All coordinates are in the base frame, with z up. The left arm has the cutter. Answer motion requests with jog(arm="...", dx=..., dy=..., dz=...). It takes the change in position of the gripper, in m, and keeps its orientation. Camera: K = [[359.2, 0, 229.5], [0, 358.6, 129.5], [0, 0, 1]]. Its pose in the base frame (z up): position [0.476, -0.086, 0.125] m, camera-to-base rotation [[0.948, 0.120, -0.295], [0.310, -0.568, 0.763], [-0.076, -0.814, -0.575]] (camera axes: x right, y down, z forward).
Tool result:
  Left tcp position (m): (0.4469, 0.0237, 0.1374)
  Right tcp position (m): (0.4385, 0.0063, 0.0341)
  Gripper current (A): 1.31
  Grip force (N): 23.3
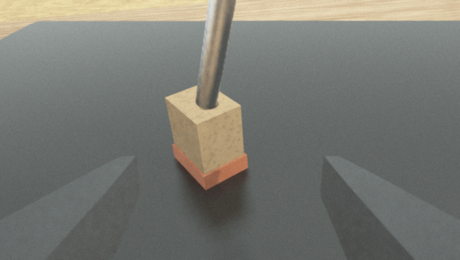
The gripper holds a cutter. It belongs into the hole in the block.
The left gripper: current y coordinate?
0.0237

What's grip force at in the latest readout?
23.3 N

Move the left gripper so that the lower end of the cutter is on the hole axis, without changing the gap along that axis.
jog(arm="left", dx=-0.0058, dy=0.0150, dz=0.0000)

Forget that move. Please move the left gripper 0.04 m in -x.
jog(arm="left", dx=-0.0400, dy=0.0000, dz=0.0000)
